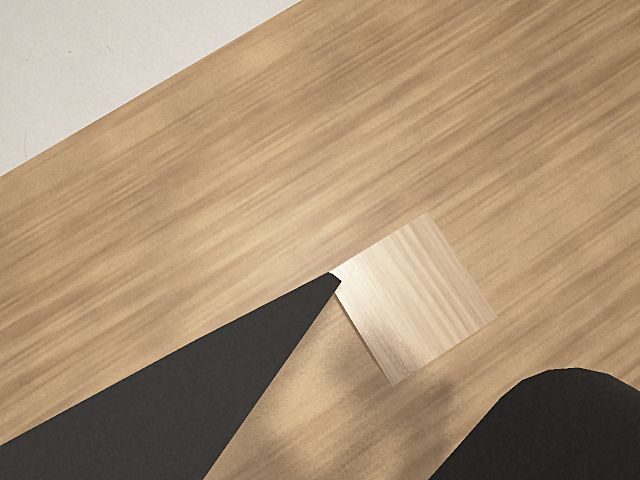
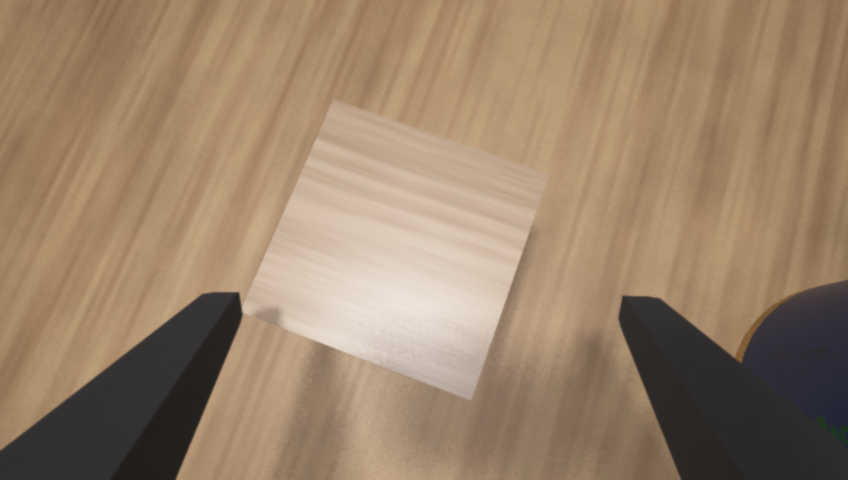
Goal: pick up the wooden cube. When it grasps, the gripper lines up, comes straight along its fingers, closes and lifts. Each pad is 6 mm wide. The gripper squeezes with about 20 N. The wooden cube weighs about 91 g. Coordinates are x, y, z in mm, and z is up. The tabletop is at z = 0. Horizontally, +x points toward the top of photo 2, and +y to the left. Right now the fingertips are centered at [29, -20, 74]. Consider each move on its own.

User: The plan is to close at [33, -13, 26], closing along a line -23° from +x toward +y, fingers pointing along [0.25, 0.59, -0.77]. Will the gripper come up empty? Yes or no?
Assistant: Yes

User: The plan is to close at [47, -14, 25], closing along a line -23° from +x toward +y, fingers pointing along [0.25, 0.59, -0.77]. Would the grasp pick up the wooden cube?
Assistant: Yes

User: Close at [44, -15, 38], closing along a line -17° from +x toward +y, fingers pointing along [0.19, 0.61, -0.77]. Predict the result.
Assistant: It's held firmly, and lifts cleanly.

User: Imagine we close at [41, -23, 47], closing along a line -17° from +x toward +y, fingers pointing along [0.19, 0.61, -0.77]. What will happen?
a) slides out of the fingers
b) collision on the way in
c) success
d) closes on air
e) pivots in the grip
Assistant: c

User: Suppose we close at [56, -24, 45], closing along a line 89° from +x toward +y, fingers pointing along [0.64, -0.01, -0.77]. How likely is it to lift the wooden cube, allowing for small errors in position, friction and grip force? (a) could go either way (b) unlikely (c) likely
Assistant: b

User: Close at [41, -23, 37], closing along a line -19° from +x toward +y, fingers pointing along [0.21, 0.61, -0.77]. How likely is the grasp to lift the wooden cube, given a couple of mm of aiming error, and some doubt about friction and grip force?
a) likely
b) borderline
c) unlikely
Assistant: a
